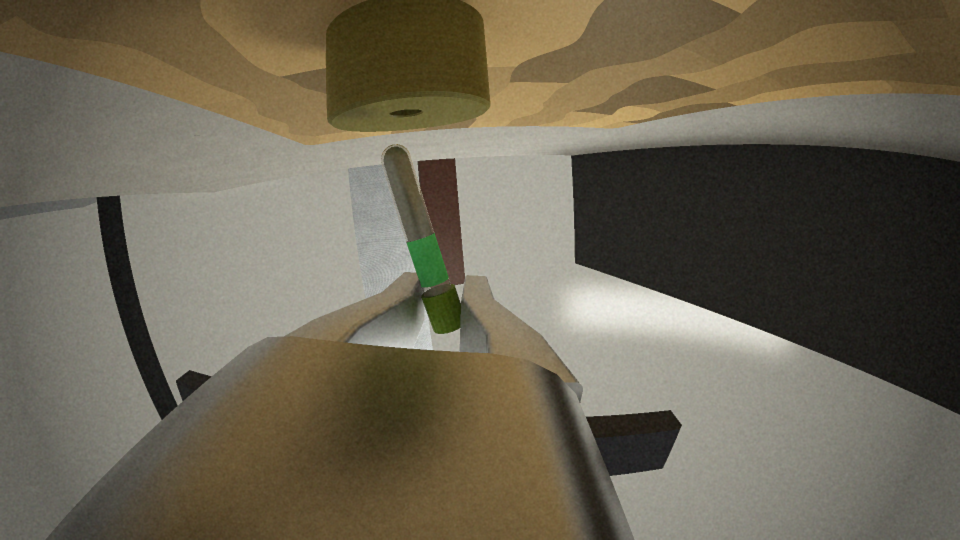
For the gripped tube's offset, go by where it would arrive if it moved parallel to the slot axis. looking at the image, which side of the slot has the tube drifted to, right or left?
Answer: left
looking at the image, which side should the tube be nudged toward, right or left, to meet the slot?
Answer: right
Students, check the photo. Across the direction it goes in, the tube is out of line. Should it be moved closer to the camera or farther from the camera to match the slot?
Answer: Closer
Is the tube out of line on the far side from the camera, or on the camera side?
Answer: On the far side from the camera, 4.1 mm.
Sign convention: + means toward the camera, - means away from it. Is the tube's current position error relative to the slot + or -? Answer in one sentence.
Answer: The error is -.
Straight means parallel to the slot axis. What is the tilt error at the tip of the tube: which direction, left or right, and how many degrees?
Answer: Left, 12°
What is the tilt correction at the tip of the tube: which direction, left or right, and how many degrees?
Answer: Right, 12°
